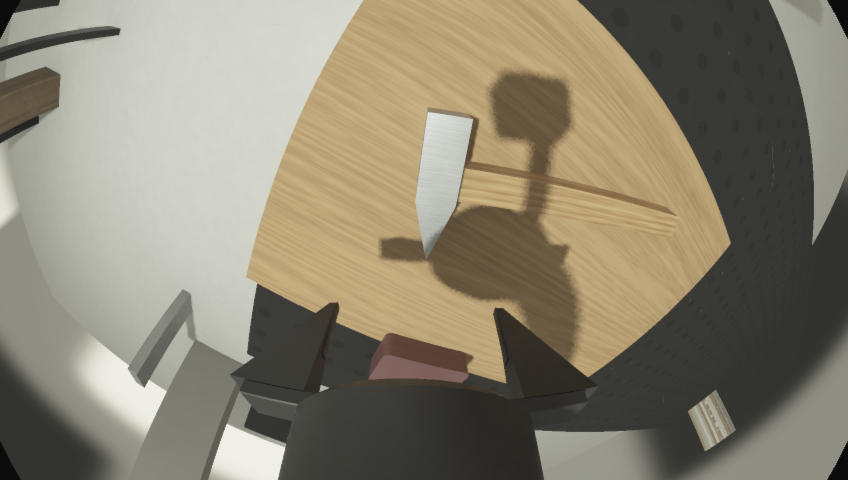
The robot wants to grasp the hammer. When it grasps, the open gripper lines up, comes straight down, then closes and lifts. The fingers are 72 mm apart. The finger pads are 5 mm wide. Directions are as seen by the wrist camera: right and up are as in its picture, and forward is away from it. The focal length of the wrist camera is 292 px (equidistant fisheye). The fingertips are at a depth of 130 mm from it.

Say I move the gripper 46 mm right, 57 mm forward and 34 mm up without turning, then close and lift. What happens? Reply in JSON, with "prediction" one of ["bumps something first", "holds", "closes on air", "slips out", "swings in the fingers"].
{"prediction": "bumps something first"}

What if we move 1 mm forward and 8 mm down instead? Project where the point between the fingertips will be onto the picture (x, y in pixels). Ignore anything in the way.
(416, 326)

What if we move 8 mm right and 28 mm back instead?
(437, 326)

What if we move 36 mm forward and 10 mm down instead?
(418, 311)

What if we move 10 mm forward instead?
(416, 304)

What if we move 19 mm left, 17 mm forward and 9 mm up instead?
(379, 285)

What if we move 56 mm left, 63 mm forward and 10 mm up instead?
(336, 272)

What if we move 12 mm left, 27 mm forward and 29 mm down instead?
(396, 346)
